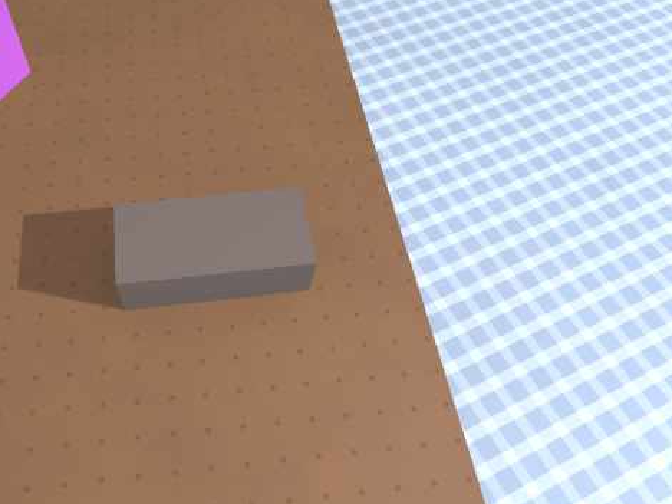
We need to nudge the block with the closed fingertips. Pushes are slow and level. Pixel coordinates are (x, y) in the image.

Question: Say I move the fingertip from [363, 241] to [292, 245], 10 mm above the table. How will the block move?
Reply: It slides along with almost no turn.
